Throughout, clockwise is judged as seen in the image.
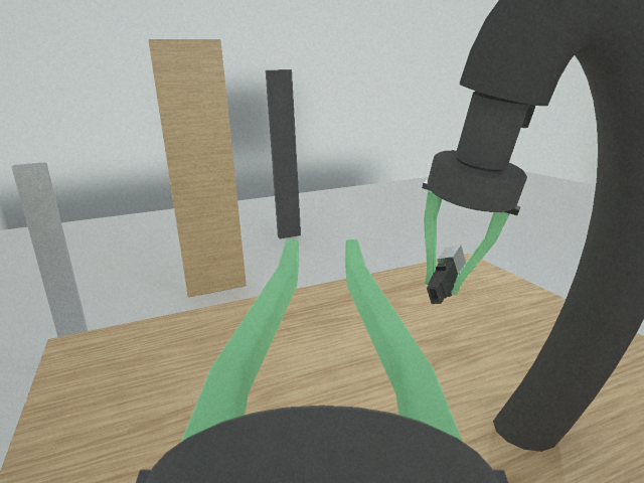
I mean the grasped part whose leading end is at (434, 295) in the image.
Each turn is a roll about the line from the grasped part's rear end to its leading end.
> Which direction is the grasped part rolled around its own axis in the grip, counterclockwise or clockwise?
Counterclockwise
